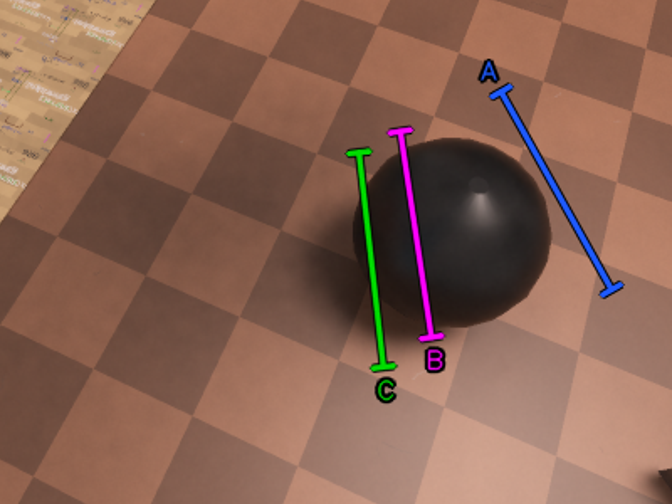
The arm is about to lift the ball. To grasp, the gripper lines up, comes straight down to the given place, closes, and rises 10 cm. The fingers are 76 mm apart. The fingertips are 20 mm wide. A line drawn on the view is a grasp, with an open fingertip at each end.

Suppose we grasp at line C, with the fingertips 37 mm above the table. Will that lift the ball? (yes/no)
no
